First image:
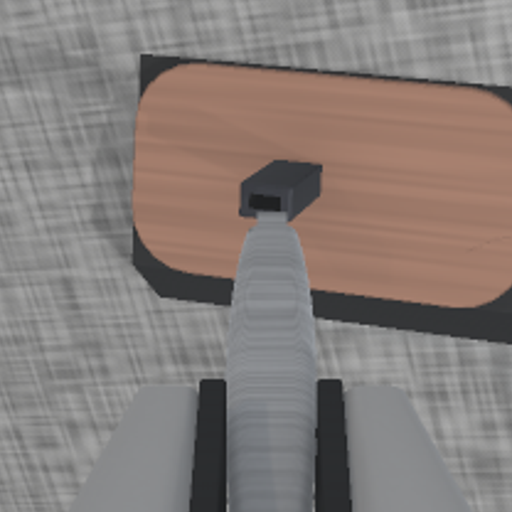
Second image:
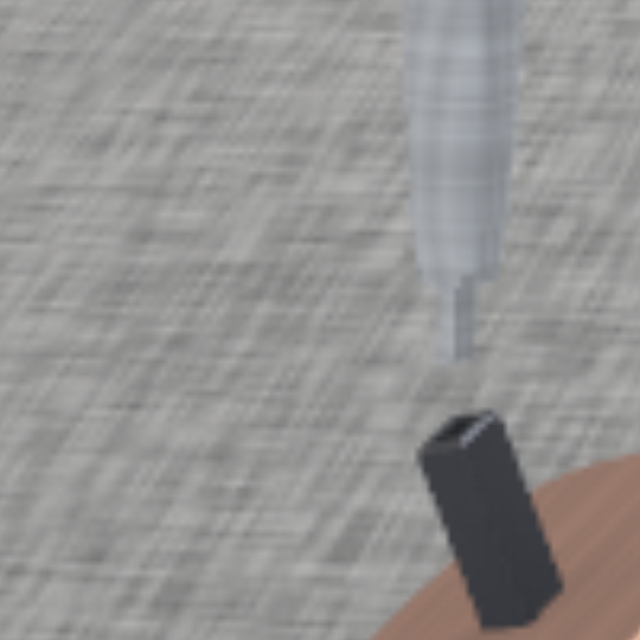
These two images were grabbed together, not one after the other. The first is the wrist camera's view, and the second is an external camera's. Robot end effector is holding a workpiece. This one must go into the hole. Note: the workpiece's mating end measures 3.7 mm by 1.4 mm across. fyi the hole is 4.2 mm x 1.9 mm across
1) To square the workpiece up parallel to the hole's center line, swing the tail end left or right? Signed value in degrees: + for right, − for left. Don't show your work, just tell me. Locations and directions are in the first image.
-15
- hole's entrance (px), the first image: (264,202)

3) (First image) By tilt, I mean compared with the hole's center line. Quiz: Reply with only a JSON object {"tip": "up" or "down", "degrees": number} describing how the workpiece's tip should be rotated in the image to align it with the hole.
{"tip": "down", "degrees": 16}

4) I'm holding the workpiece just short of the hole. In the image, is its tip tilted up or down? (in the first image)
Up
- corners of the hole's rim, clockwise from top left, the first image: (249,193), (281,197), (280,211), (248,208)

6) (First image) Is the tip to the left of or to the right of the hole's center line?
right

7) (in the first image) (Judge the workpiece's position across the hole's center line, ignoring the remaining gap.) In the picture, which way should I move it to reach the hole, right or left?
left
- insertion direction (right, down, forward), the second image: [0.32, 0.90, 0.29]
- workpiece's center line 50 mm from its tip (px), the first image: (270,479)
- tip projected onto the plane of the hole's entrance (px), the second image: (476,415)
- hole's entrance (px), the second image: (456,428)

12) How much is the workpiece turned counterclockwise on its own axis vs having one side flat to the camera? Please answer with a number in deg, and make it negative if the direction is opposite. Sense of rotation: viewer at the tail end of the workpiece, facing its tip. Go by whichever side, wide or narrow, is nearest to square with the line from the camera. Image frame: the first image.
0

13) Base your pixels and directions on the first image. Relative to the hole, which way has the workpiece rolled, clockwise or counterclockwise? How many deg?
counterclockwise, 1°
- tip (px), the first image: (272,218)
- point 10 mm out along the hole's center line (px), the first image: (242,219)
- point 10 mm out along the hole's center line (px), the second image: (414,317)
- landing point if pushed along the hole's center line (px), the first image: (282,209)
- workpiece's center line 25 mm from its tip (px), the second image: (462,53)
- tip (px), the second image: (455,360)

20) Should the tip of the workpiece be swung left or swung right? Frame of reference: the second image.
It should be swung right.
